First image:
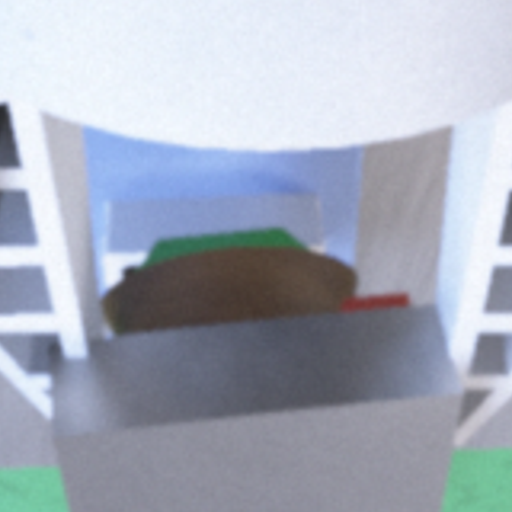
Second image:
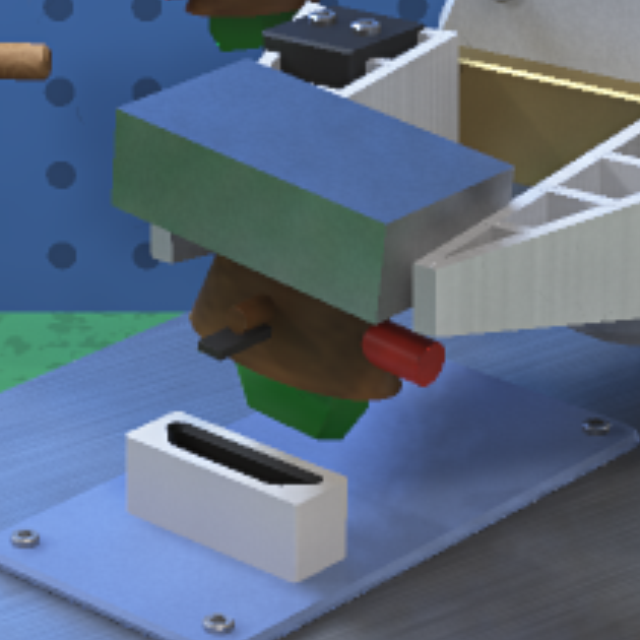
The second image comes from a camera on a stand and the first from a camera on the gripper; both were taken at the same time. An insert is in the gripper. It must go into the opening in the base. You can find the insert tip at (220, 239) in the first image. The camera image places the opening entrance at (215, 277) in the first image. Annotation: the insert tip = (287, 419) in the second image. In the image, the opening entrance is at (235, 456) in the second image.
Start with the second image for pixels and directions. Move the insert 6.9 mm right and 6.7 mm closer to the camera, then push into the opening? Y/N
No. That move goes the wrong way. Tilt the insert's back end 3° left and 3° farther from the camera, pivoting on its leading end. Move the insert 6.9 mm left and 6.7 mm closer to the camera. Then slide it straight in.
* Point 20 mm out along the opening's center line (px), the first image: (219, 384)
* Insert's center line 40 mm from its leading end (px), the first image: (260, 476)
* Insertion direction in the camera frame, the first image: [-0.06, -0.80, 0.59]
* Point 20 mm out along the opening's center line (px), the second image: (237, 317)
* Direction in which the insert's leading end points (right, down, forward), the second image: [-0.05, 0.81, 0.58]
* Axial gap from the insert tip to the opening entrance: 2.3 mm
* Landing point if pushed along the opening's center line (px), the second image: (287, 435)
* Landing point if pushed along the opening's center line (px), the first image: (219, 228)

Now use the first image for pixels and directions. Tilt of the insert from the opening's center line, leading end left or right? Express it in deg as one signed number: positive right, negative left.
-5

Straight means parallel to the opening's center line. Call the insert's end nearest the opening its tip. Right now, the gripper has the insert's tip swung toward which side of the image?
Left
